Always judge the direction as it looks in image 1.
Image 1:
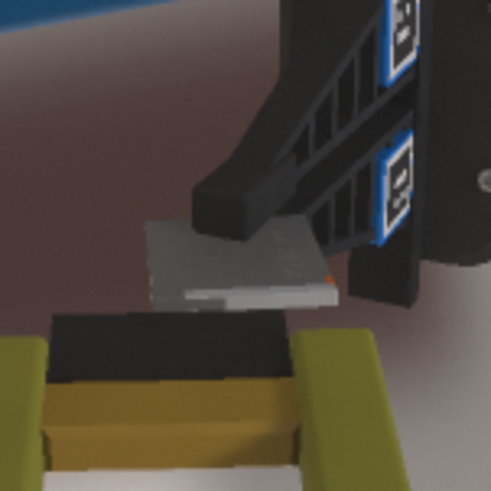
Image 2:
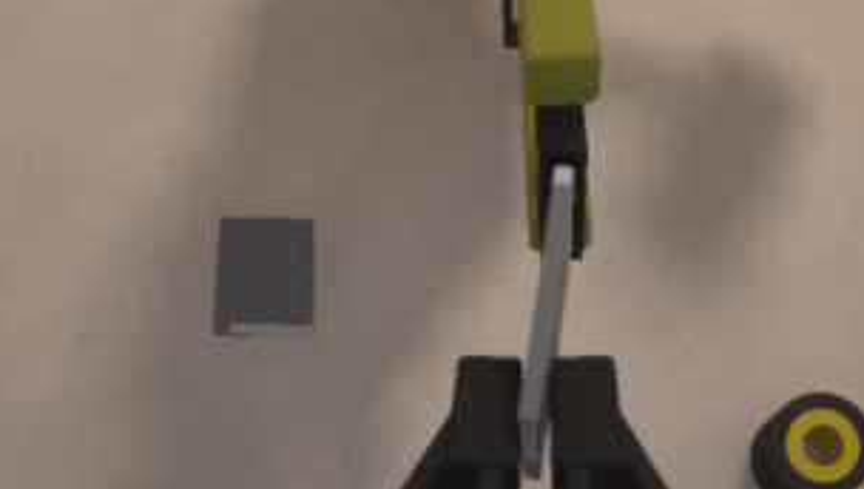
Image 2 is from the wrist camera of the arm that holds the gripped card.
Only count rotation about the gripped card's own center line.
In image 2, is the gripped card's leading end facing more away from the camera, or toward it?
Away
